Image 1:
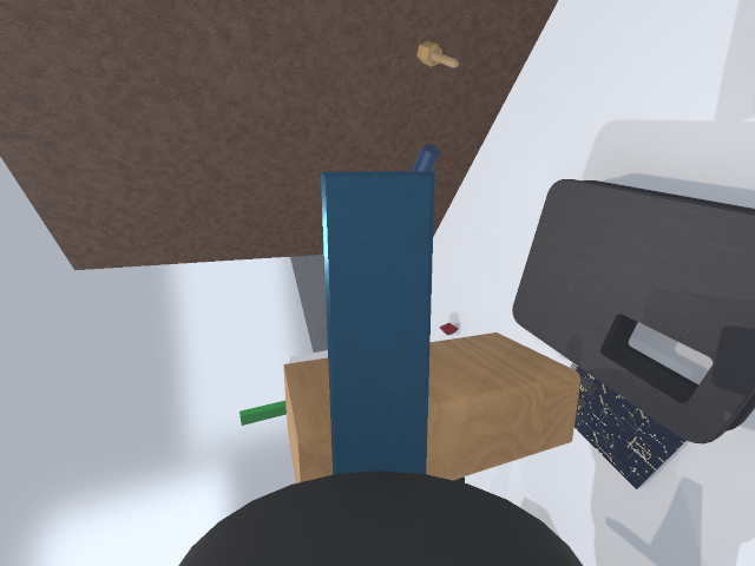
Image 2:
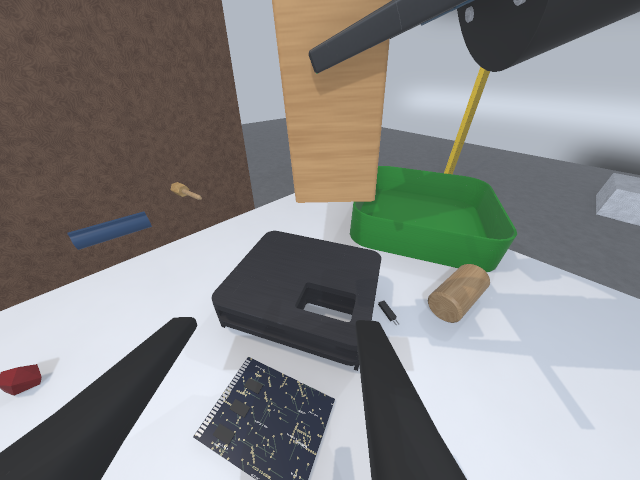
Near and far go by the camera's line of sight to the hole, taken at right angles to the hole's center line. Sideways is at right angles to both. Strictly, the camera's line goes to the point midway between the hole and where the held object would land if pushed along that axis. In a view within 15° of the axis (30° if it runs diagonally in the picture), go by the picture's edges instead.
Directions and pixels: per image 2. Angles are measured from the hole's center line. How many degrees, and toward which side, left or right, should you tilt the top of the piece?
4.2 degrees, right
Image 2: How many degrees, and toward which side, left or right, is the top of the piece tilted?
4.2 degrees, left
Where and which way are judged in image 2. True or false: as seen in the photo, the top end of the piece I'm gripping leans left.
True
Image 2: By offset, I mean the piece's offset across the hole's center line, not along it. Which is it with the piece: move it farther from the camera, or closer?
Move it closer to the camera, 7.1 mm.
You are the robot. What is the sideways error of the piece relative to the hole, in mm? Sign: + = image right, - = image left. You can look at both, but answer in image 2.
+1.0 mm
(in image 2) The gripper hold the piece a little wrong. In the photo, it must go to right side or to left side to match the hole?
Left side
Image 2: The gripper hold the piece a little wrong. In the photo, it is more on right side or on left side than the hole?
Right side
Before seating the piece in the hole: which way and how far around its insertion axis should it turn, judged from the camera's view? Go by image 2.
clockwise 14.5°
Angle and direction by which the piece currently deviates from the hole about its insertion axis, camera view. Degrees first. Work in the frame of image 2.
14.5° counterclockwise
